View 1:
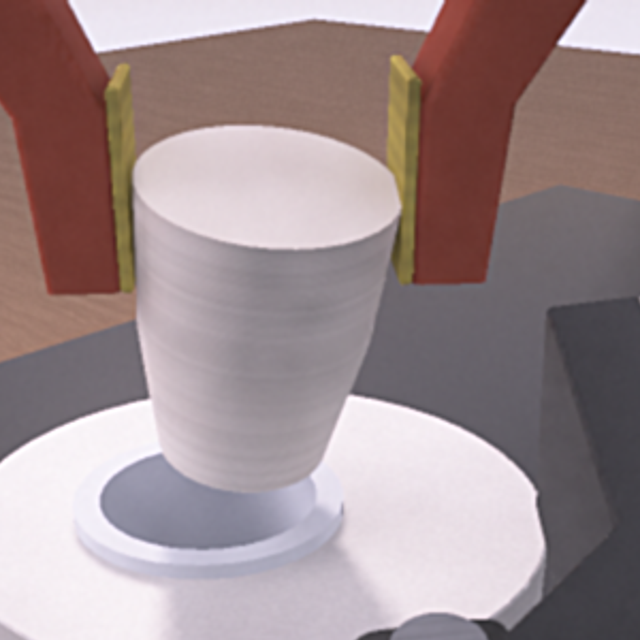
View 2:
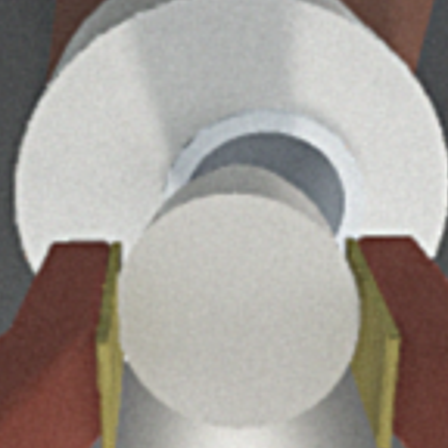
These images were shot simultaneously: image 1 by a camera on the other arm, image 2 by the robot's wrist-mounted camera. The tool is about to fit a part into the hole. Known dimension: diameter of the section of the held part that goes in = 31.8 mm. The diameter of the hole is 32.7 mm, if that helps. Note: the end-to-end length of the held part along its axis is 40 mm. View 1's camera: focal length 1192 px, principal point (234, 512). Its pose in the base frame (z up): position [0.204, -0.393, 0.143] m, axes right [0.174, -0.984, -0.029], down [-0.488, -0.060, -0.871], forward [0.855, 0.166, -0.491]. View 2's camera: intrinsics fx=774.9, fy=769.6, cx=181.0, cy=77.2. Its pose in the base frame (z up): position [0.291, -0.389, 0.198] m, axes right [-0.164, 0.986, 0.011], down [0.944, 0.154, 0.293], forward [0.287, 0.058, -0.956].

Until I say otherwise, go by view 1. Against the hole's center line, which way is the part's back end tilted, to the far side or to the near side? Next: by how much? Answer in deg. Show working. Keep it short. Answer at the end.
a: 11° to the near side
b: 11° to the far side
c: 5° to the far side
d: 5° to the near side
If it were straight, the part would be seen about 64° from end-on
It's seen about 53° from end-on
Its back end leans 64 - 53 = 11° to the near side, so its leading end points to the far side
Final answer: a
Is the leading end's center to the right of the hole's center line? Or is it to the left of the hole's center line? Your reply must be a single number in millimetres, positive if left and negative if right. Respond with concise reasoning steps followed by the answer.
Leading end at (242, 438), hole at (208, 493)
Gap along the axis ≈ 9.1 mm
Pushed straight in, it lands at (243, 492)
Its miss has a component of 35.7 px right
Scale that way ≈ 6.66 px/mm
Offset = 35.7 / 6.66 = 5.4 mm
Final answer: -5.4
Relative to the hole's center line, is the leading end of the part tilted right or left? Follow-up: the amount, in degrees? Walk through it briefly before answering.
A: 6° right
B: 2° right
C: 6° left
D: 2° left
Leading end at (242, 438)
30 mm back along its center line: (260, 254)
If it were straight, that would be at (236, 236)
The difference has a component of 22.9 px right
At about 7.58 px/mm, that's 22.9 / 7.58 = 3.0 mm
Its back end leans asin(3.0 / 30) = 6° that way, so its leading end points left
Final answer: C
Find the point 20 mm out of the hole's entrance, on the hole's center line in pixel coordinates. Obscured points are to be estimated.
(202, 369)
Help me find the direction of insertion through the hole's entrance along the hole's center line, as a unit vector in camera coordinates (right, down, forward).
[0.03, 0.87, 0.49]
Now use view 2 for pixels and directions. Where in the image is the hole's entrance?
(264, 207)
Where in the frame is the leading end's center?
(241, 229)
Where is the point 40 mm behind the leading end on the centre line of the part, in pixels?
(235, 312)
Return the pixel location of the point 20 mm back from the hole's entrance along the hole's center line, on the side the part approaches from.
(277, 258)
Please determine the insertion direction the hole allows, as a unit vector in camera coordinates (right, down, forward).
[-0.01, -0.29, 0.96]
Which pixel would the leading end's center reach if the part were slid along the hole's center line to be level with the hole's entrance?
(237, 207)
